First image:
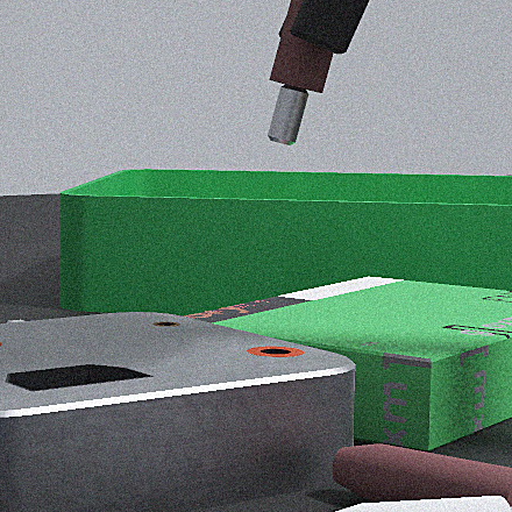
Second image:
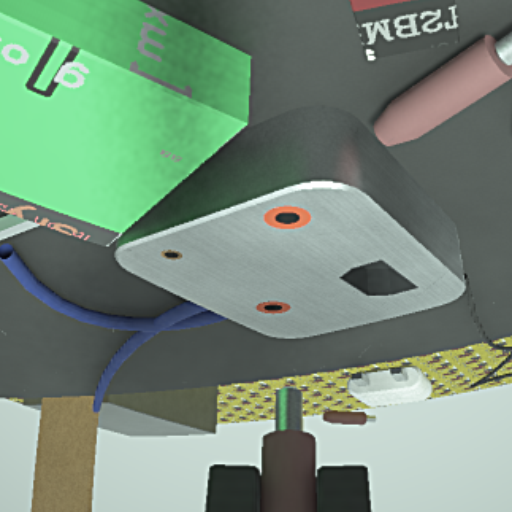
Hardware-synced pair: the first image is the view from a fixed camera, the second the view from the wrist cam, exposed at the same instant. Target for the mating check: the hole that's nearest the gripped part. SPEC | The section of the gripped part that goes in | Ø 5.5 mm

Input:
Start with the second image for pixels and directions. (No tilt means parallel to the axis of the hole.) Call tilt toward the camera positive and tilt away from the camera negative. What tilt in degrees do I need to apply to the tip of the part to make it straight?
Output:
+14°
